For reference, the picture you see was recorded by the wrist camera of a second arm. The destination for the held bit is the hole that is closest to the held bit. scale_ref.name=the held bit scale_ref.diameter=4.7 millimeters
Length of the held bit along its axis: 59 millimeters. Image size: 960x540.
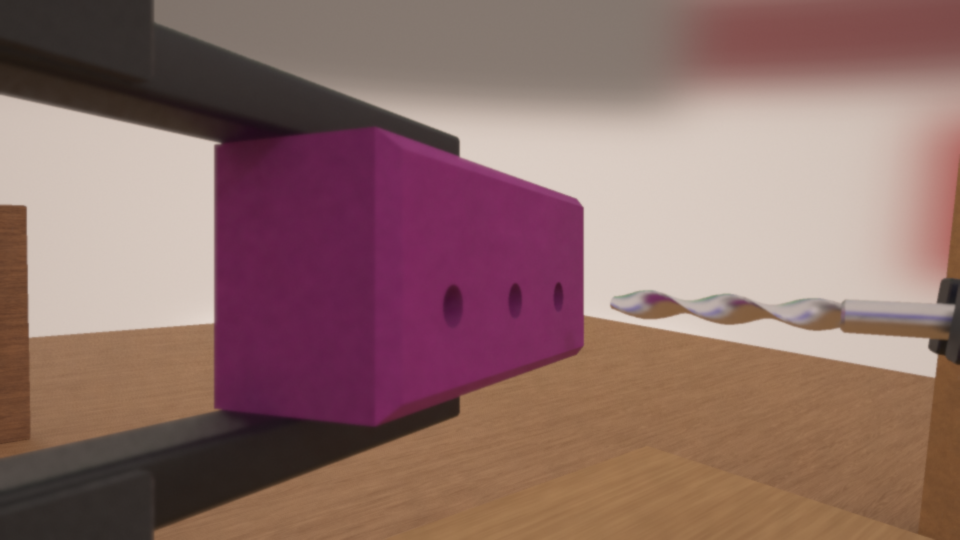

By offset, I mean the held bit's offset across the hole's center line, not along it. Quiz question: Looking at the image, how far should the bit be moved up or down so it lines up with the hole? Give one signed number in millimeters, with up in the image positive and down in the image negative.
+0.7 mm
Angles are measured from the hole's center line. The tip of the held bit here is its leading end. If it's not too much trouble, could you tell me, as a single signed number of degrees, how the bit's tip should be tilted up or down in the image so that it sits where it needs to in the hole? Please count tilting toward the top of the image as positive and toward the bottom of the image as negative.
-2°
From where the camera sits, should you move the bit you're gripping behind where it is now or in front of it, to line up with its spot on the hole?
In front
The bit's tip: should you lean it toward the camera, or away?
toward
